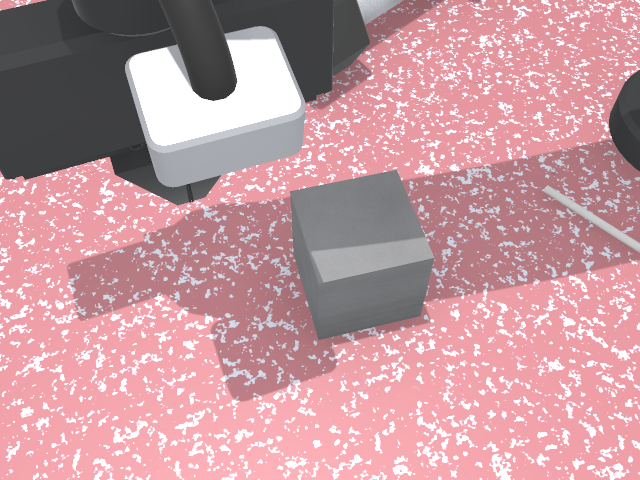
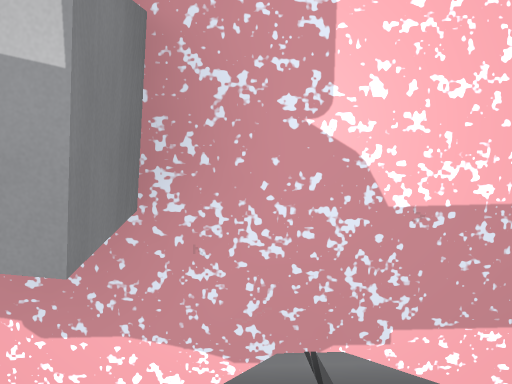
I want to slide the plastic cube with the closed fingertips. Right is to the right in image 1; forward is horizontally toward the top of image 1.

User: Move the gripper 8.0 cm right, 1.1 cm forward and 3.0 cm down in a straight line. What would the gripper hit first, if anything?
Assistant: The plastic cube
